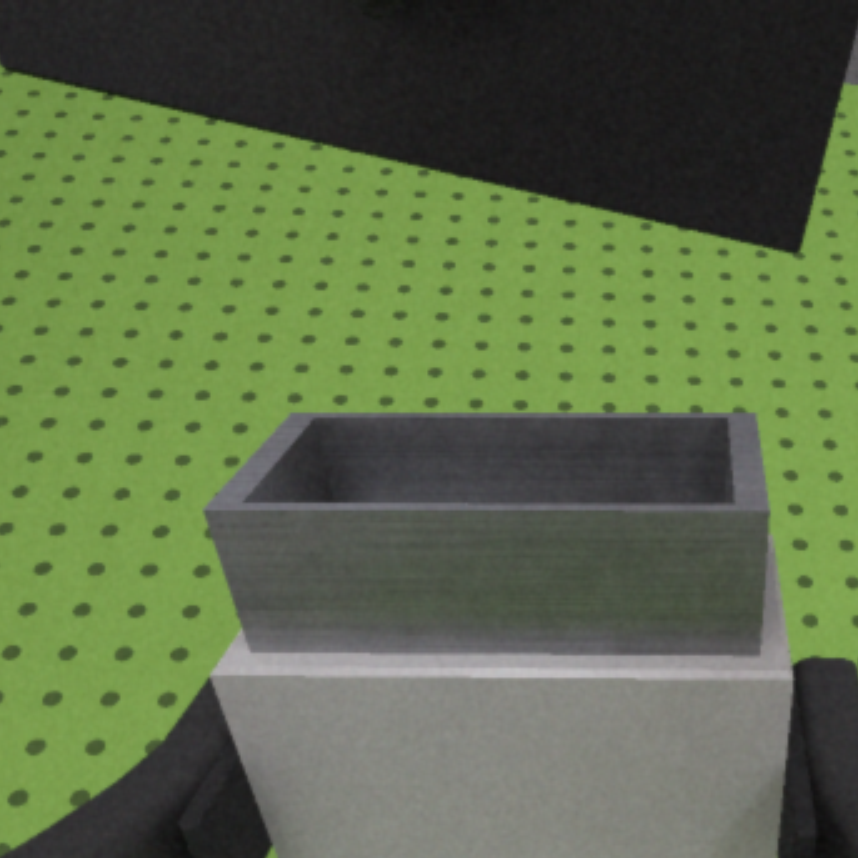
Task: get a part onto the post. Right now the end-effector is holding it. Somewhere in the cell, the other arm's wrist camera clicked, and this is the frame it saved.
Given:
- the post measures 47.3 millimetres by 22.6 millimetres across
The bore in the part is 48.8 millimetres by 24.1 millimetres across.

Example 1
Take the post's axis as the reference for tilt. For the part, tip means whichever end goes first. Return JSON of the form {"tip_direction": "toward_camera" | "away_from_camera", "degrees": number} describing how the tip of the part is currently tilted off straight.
{"tip_direction": "away_from_camera", "degrees": 3}

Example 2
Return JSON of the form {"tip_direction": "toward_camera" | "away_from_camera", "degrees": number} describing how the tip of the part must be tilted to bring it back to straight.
{"tip_direction": "toward_camera", "degrees": 3}

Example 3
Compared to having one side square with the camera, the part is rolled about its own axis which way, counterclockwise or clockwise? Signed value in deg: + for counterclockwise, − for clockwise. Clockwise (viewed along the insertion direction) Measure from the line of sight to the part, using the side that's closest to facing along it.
-14

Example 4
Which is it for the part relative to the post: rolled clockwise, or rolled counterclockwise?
Clockwise

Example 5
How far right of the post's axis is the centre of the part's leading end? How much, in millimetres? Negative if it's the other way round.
-1

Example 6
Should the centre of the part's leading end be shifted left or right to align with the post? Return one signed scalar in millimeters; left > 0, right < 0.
-1

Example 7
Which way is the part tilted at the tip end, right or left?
Left

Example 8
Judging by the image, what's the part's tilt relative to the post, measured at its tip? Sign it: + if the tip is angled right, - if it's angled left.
-11°

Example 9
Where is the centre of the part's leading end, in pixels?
x=460, y=138

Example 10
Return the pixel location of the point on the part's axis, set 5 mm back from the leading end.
x=464, y=58

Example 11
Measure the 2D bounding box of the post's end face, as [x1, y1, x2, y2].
[202, 413, 770, 511]

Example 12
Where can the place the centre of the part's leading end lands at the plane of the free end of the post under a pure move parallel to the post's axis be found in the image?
x=498, y=458

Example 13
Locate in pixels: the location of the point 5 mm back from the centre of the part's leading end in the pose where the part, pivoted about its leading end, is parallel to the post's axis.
x=450, y=56
